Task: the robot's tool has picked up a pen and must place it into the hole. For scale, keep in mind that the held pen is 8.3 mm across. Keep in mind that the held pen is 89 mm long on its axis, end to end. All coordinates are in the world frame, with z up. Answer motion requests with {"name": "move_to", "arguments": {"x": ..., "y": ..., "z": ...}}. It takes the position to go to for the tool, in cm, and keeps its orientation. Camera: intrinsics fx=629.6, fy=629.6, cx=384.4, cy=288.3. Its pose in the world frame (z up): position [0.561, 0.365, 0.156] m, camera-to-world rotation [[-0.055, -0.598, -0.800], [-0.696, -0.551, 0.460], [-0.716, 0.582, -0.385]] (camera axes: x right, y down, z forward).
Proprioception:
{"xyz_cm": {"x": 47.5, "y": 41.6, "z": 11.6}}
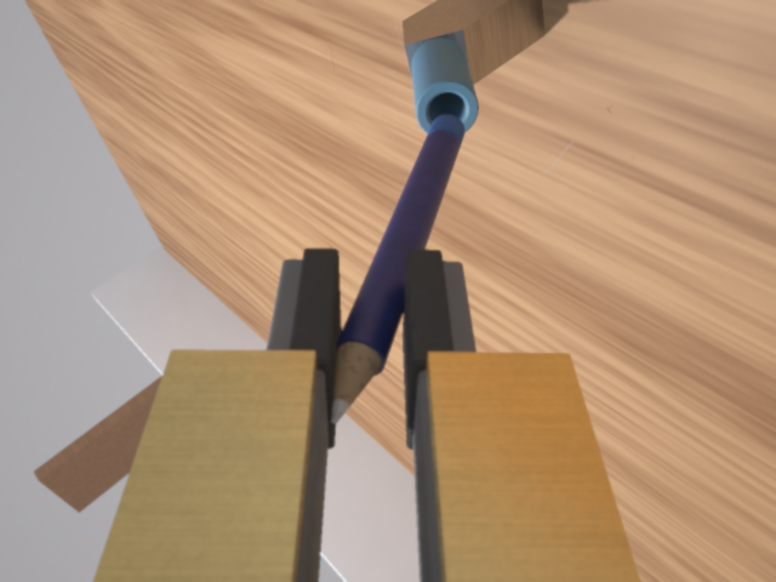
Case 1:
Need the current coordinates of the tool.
{"x": 47.5, "y": 41.6, "z": 11.6}
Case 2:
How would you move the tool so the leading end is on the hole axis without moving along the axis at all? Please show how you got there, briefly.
Now at {"x": 47.5, "y": 41.6, "z": 11.6}
Move by {"x": 0.1, "y": 0.0, "z": 0.0}
x: 47.5 + 0.1 = 47.6
y: 41.6 + 0.0 = 41.6
z: 11.6 + 0.0 = 11.6
Final answer: {"name": "move_to", "arguments": {"x": 47.6, "y": 41.6, "z": 11.6}}
